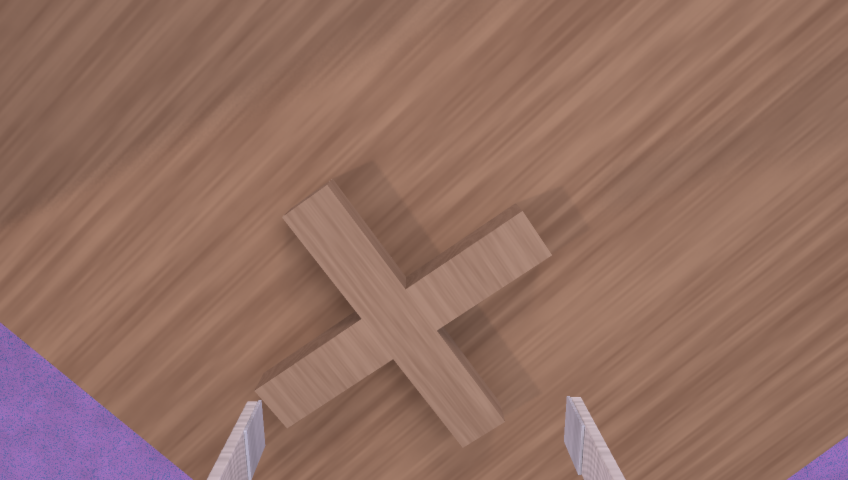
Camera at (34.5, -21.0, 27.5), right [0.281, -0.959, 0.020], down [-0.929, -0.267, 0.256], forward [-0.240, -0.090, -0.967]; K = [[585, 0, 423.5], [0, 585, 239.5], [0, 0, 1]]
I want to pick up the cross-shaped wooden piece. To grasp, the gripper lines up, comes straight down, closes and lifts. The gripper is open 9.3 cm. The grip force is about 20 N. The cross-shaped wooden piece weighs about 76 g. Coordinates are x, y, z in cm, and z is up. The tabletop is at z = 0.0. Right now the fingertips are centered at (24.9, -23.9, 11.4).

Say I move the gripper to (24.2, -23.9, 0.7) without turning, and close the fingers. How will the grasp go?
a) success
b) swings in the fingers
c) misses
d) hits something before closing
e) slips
a

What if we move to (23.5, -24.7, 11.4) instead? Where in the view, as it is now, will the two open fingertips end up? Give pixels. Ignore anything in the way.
(281, 466) and (576, 462)

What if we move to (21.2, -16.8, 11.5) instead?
(11, 469) and (312, 465)

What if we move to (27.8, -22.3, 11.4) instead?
(232, 324) and (549, 321)
